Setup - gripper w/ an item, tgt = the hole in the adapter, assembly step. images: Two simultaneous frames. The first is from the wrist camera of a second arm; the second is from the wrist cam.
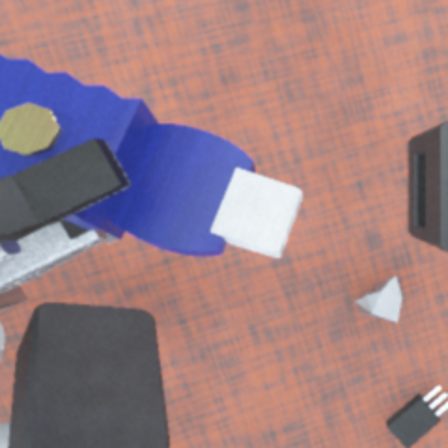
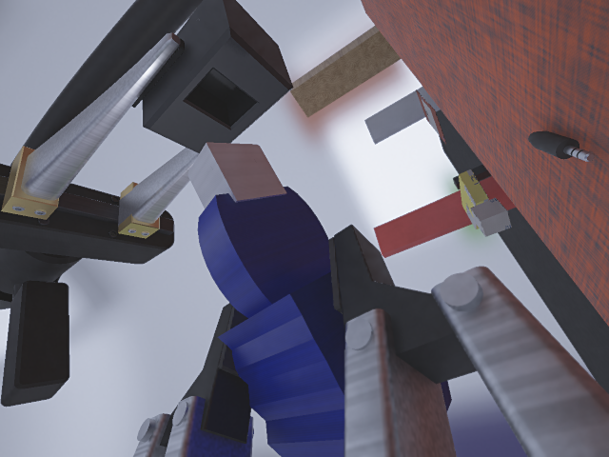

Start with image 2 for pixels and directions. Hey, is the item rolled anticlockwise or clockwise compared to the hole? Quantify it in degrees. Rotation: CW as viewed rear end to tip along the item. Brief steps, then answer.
Across its tip, its midline runs from (196, 157) to (246, 157)
Matched to the hole, that would run from (200, 153) to (242, 161)
So it's rolled about 13° anticlockwise
Answer: anticlockwise, 13°
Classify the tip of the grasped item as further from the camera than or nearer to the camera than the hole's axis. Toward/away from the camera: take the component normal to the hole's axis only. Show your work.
Image 2: tip at (223, 157), hole at (223, 102)
Image 1: tip at (290, 225), hole at (419, 190)
Let g be the gap along the axis, d the offset away from image 2's camera, and s the offset to the right in image 2
s ≈ -3.1 mm
In image 2 it looks 14.1 mm out along the axis: 0.63 g + 0.77 d + 0.02 s = 14.1
In image 1 it looks 34.8 mm out along the axis: 0.98 g - 0.13 d + 0.14 s = 34.8
Solving: g = 34.6 mm, d = -9.9 mm
Answer: nearer
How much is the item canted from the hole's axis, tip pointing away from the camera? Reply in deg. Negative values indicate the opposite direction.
-11
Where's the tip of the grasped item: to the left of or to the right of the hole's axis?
left
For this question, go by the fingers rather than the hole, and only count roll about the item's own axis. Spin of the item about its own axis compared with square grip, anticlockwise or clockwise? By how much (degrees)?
anticlockwise, 13°
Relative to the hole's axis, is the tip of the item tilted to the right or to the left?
left
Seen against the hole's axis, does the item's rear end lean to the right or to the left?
right
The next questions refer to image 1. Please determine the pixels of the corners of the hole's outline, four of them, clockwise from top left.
(414, 155), (425, 152), (425, 228), (414, 225)
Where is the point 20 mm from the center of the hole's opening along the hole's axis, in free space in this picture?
(346, 190)
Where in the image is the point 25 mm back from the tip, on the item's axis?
(198, 195)
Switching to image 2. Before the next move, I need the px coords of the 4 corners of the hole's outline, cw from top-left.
(213, 70), (257, 103), (231, 128), (186, 100)
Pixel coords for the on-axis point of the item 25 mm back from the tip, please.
(264, 233)
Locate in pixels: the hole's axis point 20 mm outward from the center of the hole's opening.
(231, 143)
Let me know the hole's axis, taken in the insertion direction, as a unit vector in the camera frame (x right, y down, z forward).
[-0.25, -0.87, 0.43]
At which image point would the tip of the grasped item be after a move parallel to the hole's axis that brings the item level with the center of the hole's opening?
(209, 78)
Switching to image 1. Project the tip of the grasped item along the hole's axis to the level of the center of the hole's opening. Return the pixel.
(416, 223)
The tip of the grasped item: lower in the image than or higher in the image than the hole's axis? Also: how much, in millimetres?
lower, 9.2 mm
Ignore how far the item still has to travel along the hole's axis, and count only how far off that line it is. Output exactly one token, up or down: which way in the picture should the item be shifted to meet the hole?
up
